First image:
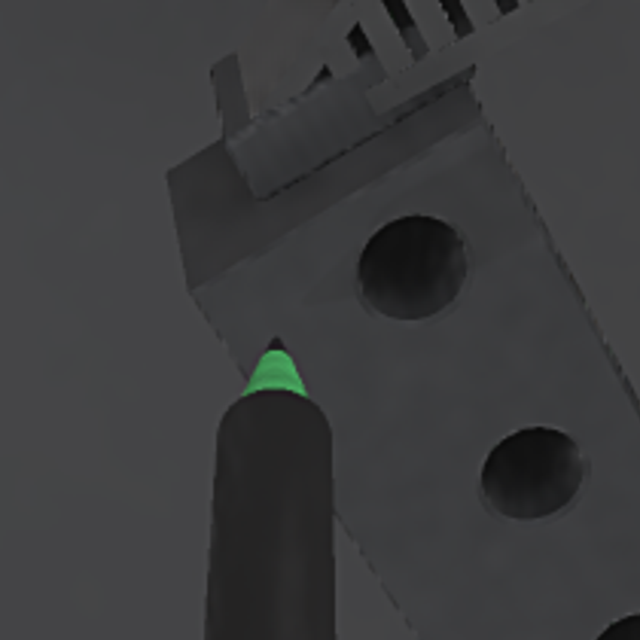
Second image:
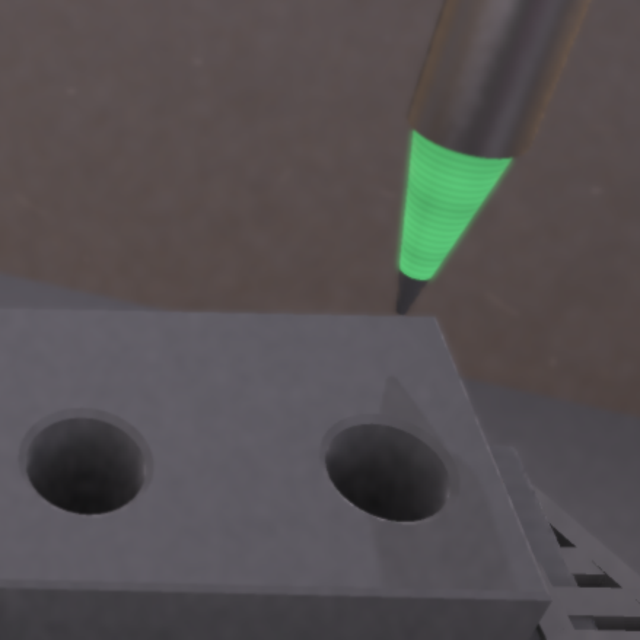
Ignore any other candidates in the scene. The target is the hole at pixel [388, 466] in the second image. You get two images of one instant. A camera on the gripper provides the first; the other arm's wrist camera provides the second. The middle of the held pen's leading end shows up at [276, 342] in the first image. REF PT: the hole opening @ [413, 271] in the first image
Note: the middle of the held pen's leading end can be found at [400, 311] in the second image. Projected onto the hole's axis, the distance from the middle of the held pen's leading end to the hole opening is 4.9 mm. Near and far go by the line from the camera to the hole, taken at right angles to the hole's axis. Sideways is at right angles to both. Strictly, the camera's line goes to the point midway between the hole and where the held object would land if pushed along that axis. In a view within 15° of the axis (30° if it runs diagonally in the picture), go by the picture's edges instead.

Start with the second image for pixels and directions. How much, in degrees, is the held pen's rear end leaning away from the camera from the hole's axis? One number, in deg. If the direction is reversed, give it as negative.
7
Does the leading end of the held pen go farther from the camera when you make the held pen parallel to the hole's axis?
Yes
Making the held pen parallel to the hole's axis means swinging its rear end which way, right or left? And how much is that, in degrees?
1° left
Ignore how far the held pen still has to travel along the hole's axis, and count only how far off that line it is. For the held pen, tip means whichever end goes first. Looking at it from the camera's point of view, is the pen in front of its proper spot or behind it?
behind
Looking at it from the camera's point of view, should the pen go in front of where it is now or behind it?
front
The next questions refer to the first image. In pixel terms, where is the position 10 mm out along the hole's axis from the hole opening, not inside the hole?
[432, 320]
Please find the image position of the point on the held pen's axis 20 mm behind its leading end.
[274, 451]
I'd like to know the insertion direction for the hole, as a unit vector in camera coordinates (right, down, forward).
[-0.09, -0.62, 0.78]
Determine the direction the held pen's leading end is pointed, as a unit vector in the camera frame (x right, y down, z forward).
[0.03, -0.62, 0.78]
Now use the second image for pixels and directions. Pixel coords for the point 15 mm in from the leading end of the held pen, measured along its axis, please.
[455, 163]
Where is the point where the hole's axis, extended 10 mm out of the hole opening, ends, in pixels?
[420, 382]
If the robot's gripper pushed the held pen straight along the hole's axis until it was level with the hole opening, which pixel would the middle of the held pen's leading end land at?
[387, 350]
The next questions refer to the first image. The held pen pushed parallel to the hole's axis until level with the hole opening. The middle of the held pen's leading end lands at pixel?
[270, 317]
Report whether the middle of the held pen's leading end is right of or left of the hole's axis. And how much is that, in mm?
13.2 mm left
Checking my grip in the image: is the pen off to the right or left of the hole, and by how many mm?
Left, 13.2 mm
